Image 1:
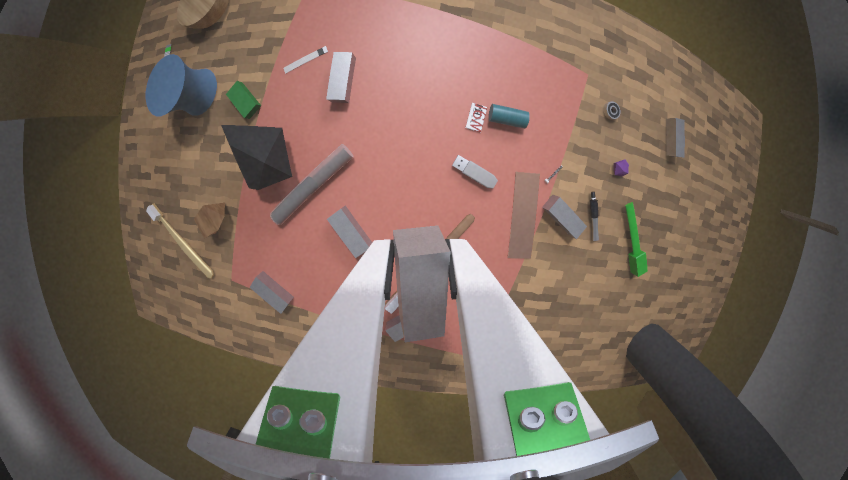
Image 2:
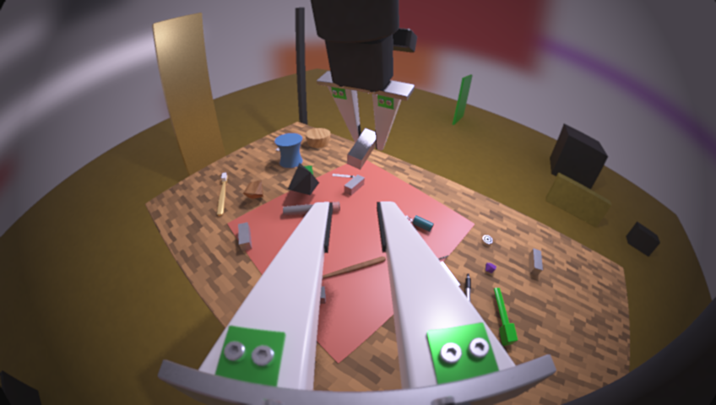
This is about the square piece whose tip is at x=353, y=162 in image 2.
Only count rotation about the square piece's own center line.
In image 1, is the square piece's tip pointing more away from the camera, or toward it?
away

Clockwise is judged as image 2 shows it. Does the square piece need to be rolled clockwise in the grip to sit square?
no
